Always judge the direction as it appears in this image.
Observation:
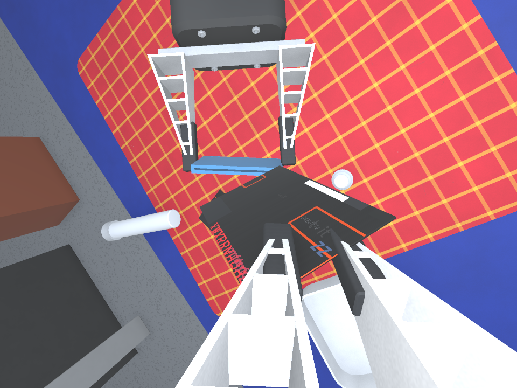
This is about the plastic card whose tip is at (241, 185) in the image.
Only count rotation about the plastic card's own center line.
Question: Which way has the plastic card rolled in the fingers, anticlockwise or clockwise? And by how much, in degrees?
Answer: Anticlockwise, 24 degrees

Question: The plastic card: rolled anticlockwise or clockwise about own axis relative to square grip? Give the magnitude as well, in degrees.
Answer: Anticlockwise, 24 degrees
